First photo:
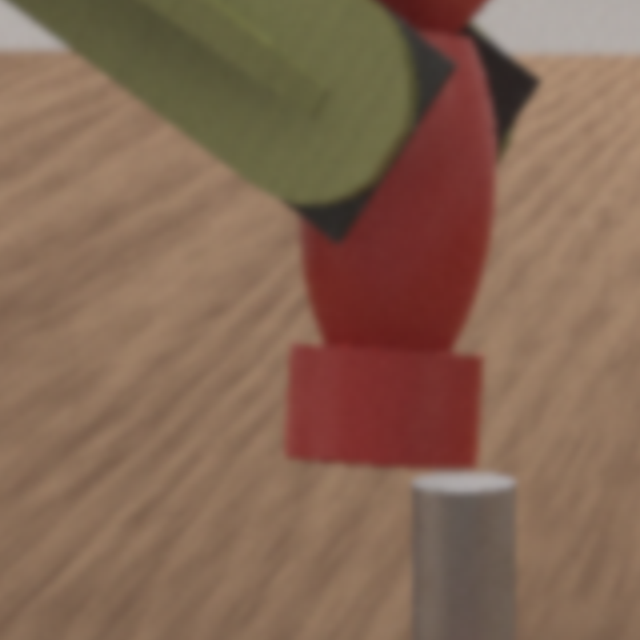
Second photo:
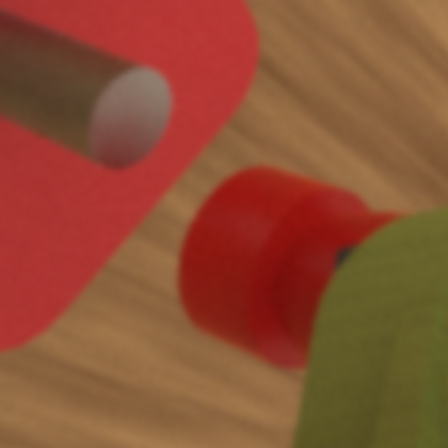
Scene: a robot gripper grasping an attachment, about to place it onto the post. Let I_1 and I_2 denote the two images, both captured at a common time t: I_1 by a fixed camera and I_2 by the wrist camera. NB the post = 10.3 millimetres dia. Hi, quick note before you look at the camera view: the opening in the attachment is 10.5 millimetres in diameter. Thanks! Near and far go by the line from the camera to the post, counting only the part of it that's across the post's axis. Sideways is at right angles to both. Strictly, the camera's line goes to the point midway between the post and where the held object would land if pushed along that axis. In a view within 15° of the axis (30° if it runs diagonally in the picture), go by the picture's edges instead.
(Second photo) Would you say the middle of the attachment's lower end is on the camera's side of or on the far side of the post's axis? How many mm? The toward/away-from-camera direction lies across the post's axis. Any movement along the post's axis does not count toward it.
far side, 19.4 mm
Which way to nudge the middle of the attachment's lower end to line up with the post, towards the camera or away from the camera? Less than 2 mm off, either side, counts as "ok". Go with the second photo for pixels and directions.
towards
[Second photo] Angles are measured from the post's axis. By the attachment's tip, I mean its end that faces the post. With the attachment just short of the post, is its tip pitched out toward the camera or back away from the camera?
Back away from the camera
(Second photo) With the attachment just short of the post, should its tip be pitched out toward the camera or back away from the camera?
Out toward the camera
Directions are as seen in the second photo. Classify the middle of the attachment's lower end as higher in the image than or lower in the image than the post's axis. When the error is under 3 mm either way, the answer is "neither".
lower
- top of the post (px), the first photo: (463,482)
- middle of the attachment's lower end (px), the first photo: (380,463)
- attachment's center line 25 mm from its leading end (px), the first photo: (396,199)
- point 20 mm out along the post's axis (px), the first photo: (462,282)
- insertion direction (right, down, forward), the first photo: [0.00, 0.98, 0.19]
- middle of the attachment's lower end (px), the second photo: (245,250)
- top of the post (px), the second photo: (131,118)
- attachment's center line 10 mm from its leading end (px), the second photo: (311,276)
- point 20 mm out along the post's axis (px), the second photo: (283,185)
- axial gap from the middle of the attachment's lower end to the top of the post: 5.3 mm
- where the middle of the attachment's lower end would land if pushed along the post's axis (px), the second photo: (210,233)
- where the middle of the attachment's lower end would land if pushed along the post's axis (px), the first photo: (381,518)
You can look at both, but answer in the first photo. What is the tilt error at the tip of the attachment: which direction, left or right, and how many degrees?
Left, 4°
